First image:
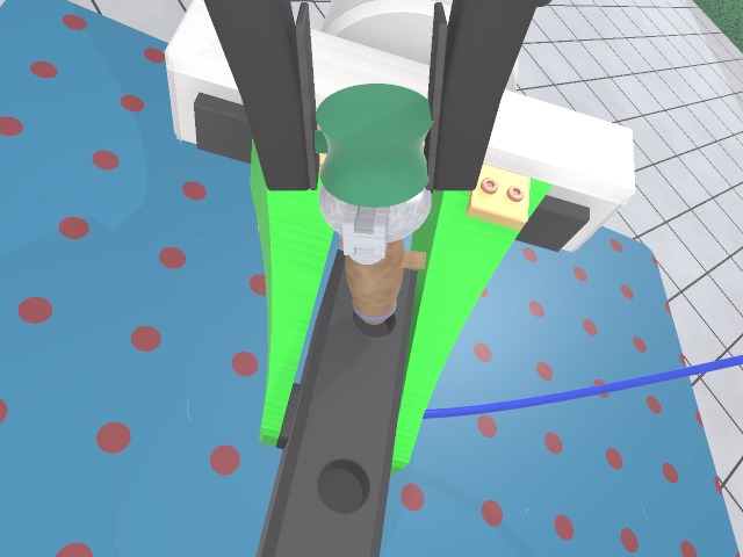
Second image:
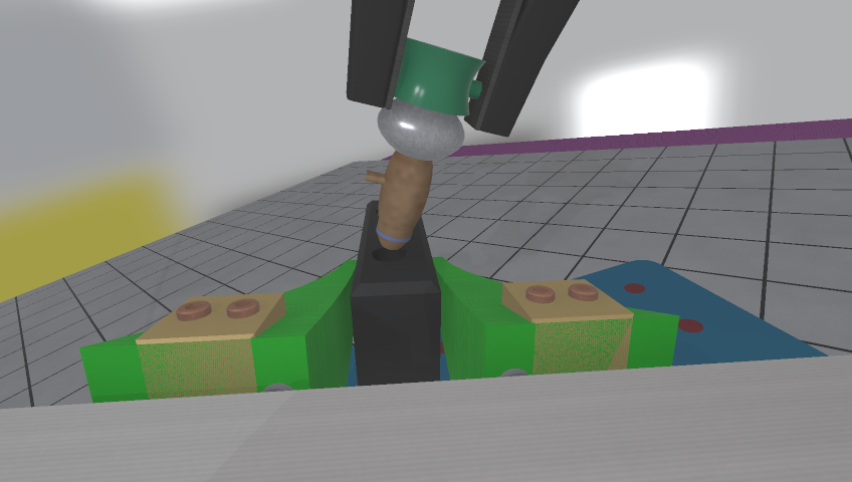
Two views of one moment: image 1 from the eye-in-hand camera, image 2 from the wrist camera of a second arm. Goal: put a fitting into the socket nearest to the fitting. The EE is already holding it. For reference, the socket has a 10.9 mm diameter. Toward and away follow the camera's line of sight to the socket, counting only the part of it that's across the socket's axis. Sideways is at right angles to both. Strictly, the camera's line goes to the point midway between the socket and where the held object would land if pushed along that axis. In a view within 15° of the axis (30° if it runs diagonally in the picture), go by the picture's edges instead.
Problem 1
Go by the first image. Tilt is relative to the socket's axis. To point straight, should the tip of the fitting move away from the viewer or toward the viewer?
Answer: away
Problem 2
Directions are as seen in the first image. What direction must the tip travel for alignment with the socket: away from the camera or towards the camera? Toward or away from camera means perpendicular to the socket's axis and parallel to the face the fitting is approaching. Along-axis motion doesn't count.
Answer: away
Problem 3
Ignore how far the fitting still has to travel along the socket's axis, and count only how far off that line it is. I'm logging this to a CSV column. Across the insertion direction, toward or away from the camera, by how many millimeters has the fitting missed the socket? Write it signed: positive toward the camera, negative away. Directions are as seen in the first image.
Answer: 1.0
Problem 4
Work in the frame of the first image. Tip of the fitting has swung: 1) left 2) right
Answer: 2
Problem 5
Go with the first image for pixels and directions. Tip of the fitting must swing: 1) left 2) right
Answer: 1
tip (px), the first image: (374, 315)
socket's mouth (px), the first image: (374, 317)
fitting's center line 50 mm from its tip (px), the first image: (375, 136)
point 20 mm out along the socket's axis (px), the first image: (395, 271)
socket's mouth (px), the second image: (389, 253)
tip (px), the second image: (390, 244)
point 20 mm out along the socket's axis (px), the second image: (387, 188)
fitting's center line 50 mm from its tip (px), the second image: (436, 69)
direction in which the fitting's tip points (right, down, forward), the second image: [-0.26, 0.86, 0.45]
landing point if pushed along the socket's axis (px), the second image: (390, 252)
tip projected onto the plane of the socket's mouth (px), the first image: (372, 320)
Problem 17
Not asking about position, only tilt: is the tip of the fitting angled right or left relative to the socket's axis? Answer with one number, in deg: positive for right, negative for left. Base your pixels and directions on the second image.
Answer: -15
